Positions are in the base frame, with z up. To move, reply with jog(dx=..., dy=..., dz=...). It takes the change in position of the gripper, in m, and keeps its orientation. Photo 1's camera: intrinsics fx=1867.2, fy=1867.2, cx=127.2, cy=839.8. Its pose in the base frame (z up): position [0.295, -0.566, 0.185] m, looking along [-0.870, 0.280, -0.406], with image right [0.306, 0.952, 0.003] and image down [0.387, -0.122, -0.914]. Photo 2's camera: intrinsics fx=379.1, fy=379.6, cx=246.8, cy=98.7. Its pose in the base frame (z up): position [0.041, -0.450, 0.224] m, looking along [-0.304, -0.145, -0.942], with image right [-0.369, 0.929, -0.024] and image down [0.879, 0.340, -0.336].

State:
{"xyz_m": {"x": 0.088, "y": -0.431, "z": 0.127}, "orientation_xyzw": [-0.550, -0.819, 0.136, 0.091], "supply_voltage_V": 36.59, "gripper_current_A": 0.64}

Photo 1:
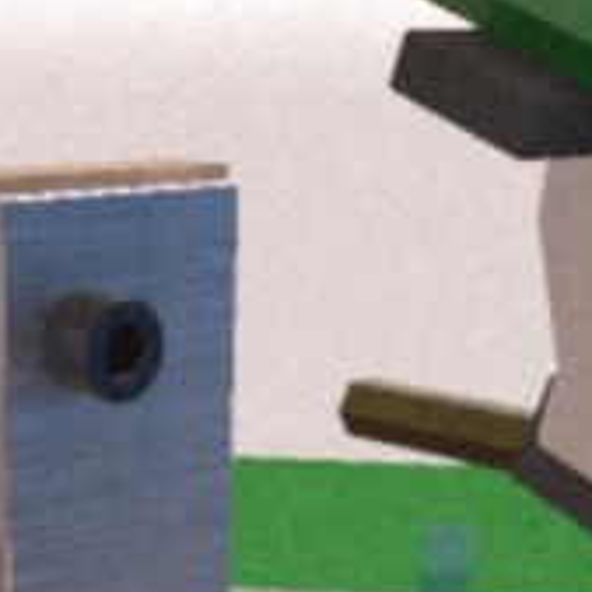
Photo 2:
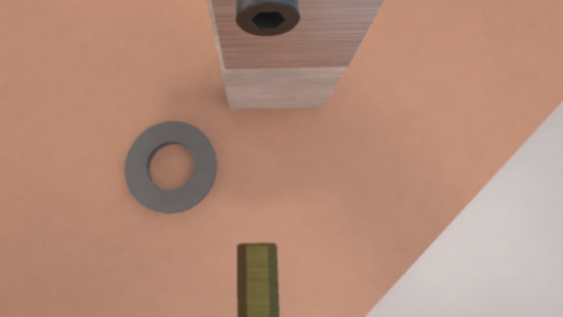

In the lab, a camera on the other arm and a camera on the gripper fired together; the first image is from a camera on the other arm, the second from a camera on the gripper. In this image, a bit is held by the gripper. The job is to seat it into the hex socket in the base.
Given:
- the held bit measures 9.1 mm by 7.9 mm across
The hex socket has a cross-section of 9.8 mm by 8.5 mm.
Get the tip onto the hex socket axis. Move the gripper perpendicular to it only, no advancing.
jog(dx=-0.002, dy=0.004, dz=0.000)
